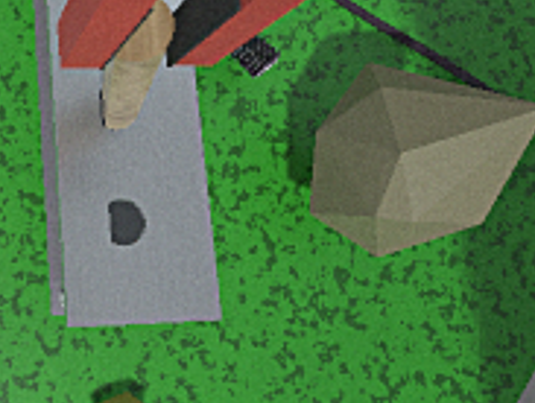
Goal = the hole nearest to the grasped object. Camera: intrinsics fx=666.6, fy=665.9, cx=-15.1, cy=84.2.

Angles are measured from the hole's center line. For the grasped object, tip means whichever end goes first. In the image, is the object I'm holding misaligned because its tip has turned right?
Yes
